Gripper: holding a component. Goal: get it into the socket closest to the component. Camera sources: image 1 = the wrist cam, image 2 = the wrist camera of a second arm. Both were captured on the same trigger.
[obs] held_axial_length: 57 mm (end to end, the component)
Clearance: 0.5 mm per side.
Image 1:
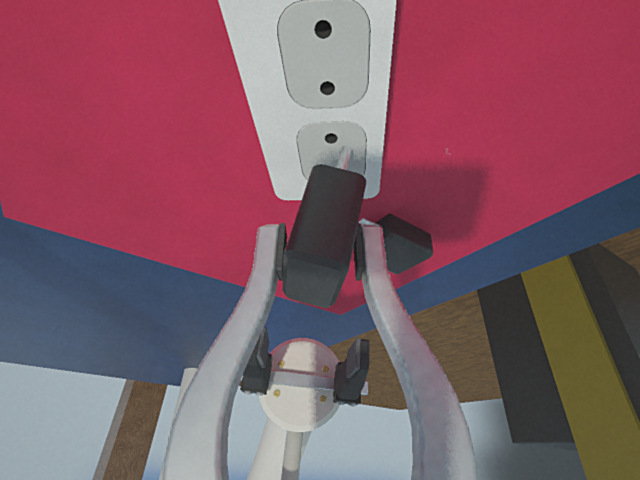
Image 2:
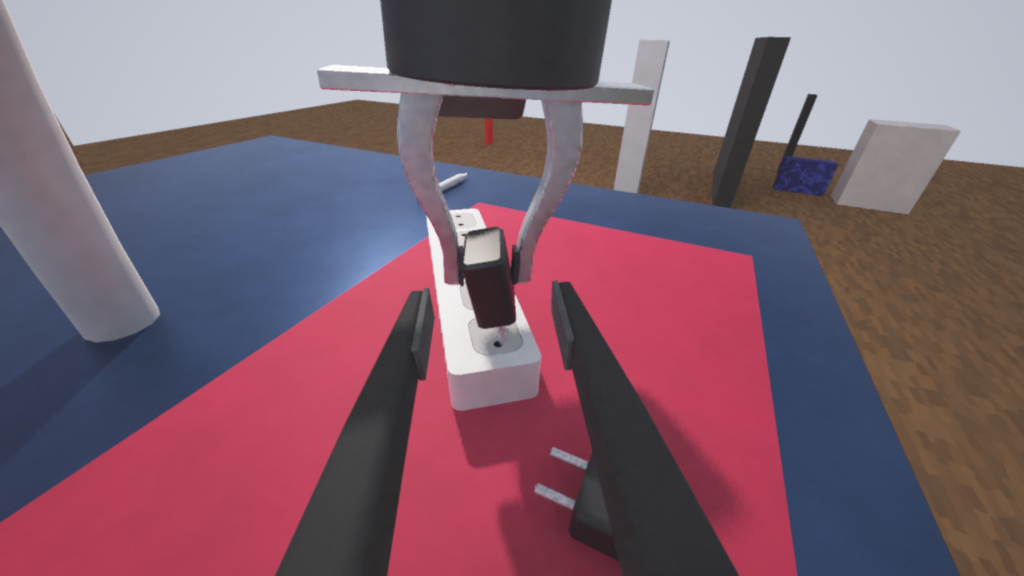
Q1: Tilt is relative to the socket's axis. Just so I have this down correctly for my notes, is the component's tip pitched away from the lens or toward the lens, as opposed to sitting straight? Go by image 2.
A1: Away
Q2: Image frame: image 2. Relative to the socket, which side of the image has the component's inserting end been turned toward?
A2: Right
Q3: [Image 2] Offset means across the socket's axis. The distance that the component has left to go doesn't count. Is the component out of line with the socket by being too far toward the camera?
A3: Yes
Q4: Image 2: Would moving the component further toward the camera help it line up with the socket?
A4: No
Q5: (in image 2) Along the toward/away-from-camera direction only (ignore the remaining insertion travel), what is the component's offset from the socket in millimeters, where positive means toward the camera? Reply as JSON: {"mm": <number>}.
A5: {"mm": 2}
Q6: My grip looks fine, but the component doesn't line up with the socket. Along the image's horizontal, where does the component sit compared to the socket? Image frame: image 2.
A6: To the right of it.
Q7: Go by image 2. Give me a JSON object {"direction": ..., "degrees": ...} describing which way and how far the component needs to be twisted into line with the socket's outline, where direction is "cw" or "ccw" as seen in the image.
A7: {"direction": "ccw", "degrees": 11}
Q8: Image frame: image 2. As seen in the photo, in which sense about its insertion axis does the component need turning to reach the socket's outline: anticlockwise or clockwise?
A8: anticlockwise
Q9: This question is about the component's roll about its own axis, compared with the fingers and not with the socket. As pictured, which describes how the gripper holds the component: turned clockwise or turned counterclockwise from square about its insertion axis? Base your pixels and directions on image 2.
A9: It's held turned clockwise from square.
